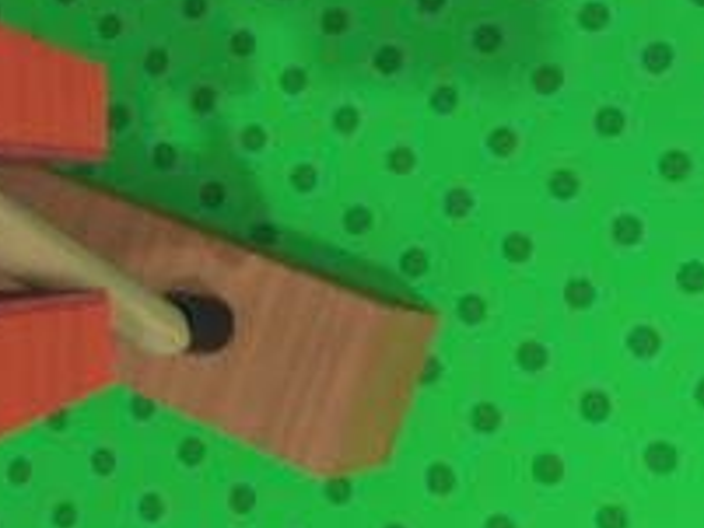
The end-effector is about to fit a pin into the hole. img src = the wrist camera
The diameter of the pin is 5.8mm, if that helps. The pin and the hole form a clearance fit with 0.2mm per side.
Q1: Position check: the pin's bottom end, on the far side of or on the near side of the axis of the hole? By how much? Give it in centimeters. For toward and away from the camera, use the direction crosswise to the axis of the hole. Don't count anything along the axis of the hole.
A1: 1.89 cm to the near side
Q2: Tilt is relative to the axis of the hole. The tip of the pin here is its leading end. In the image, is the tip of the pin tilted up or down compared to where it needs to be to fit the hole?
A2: down
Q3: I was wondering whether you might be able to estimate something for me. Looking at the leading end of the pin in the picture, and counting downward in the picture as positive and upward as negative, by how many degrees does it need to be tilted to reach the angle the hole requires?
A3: -15°
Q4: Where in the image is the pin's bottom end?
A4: (175, 338)
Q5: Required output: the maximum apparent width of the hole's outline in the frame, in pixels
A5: 43
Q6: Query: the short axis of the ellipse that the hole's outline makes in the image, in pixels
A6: 38
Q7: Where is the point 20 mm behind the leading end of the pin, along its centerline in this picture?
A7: (82, 281)
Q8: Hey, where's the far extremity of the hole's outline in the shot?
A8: (154, 321)
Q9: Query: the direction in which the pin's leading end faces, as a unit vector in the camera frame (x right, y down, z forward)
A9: [0.29, 0.36, 0.88]
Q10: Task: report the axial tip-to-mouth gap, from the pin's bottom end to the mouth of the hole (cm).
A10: 3.37
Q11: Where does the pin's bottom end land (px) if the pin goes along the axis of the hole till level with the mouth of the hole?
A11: (294, 342)
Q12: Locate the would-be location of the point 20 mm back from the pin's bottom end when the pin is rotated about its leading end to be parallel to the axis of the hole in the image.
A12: (72, 335)
